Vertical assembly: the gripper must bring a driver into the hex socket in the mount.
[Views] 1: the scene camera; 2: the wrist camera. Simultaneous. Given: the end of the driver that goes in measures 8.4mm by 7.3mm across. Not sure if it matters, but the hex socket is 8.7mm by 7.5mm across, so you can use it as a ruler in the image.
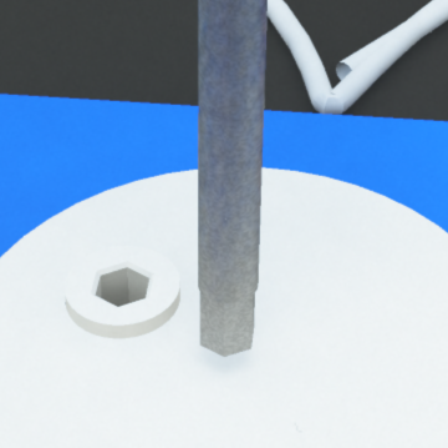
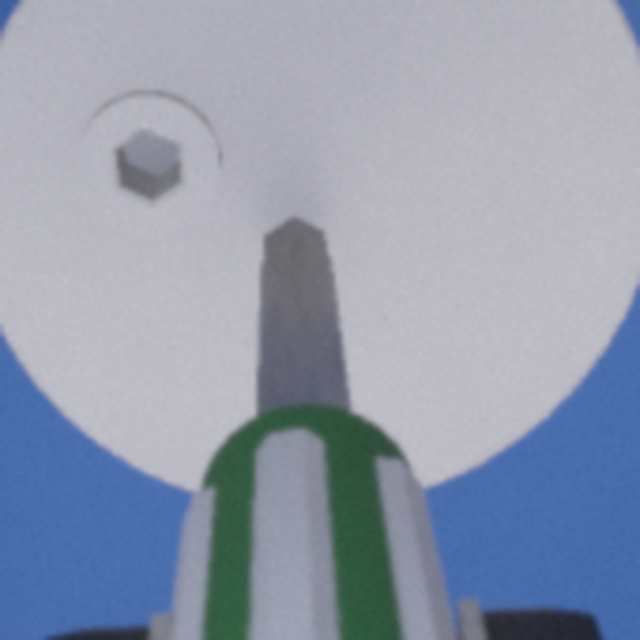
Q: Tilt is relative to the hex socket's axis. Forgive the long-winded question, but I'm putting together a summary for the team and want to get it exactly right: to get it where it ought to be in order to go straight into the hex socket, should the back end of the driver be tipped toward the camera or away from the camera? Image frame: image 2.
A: Away
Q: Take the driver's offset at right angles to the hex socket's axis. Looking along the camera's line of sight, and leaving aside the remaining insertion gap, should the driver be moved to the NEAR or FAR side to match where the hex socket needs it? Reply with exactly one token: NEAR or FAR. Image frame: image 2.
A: NEAR
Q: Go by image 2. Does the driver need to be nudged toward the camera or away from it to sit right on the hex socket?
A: Toward it
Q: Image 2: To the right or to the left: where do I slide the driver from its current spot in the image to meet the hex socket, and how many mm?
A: To the left, 18.2 mm
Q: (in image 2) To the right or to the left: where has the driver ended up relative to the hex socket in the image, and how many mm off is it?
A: To the right, 18.2 mm
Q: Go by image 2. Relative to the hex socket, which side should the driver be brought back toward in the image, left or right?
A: Left
